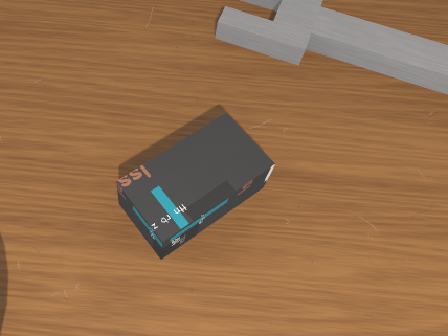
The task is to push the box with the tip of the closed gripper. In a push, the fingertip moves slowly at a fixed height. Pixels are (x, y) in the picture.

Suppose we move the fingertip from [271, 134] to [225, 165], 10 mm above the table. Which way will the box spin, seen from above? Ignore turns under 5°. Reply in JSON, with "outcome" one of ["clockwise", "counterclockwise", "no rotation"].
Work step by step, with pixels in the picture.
In the picture, it goes mostly left.
The center of mass is at [194, 184].
The push's line passes through the center of mass.
Pushing left, through the center of mass, slides it with almost no turn.
Answer: {"outcome": "no rotation"}
